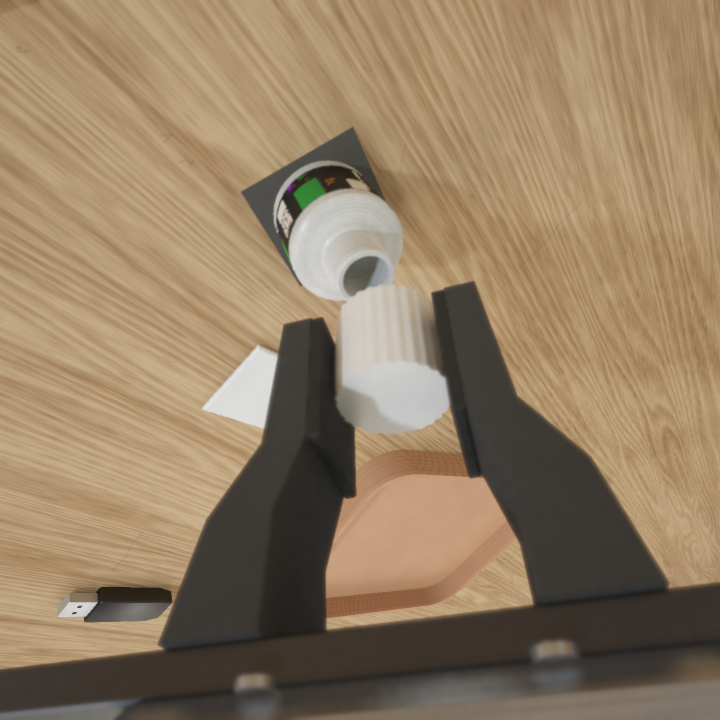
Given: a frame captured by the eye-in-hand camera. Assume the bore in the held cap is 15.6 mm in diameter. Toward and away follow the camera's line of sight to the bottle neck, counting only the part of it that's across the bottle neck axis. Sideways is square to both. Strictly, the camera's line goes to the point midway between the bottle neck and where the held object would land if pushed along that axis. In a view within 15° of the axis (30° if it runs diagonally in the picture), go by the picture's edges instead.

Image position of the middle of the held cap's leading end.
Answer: (387, 324)
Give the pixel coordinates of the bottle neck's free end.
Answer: (366, 278)
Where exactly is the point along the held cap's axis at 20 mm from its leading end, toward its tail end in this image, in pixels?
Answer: (393, 400)
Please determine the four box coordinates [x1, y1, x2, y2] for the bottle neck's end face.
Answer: [337, 250, 395, 304]
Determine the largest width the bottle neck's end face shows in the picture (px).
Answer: 61 px
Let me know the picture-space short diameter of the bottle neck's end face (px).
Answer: 51 px
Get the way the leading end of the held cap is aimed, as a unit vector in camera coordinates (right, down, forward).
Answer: [-0.03, -0.73, 0.68]
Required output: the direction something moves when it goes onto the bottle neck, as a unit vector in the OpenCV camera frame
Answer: [-0.29, -0.58, 0.76]
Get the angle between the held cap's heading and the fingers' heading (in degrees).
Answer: 0°
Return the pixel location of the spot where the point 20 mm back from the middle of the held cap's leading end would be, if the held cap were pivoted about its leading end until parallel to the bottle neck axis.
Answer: (424, 383)
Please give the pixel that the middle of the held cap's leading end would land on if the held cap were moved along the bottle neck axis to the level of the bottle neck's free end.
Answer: (365, 288)
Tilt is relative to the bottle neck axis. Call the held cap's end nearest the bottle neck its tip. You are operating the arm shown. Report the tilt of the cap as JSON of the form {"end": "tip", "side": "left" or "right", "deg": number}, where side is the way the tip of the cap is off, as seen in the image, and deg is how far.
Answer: {"end": "tip", "side": "right", "deg": 18}
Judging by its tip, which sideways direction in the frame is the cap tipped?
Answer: Right
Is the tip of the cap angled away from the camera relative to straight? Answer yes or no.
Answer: no
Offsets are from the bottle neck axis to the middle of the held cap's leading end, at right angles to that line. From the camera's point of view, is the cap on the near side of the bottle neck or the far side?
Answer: The far side.
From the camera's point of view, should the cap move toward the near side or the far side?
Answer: Toward the near side.
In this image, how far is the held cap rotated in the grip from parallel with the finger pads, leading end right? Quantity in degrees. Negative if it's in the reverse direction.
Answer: 0
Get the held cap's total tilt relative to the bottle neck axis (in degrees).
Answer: 18°
